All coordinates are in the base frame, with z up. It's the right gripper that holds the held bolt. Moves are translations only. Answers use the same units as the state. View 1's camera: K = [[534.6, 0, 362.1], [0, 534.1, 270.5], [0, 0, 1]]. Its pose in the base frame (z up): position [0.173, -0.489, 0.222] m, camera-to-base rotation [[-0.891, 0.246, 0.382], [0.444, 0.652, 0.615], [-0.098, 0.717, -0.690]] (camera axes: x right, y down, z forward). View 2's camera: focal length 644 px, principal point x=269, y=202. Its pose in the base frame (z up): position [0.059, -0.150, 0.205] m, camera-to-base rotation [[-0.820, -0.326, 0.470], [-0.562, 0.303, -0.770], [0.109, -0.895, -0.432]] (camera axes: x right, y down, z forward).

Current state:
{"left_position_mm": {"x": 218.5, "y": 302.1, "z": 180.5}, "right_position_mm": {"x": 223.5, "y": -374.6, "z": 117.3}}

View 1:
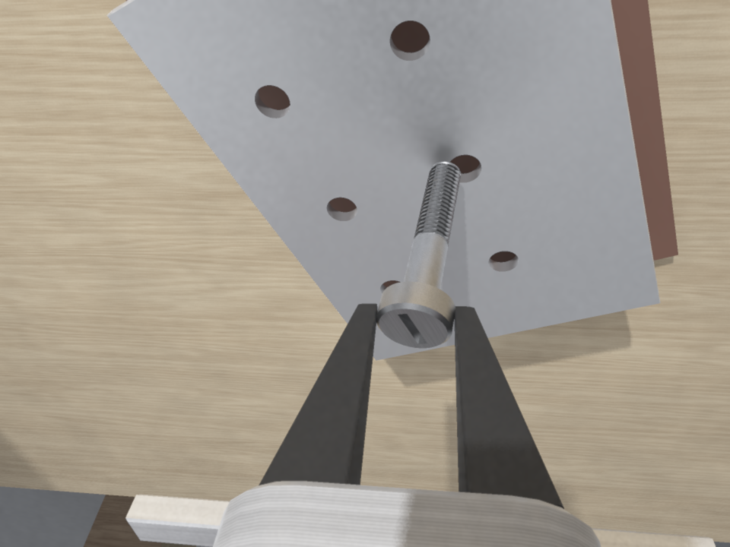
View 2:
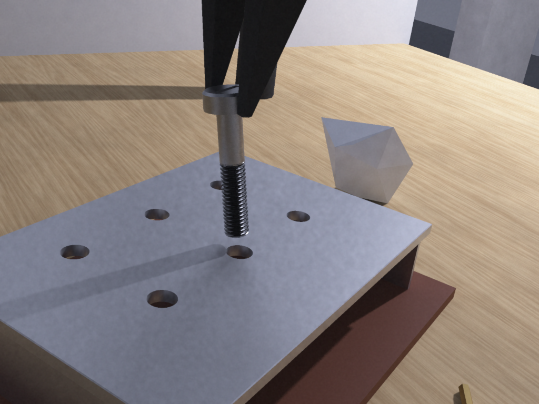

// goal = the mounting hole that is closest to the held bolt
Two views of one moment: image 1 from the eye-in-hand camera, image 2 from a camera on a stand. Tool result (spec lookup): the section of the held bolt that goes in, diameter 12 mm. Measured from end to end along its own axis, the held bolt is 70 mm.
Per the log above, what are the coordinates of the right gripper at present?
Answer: {"x": 223.5, "y": -374.6, "z": 117.3}
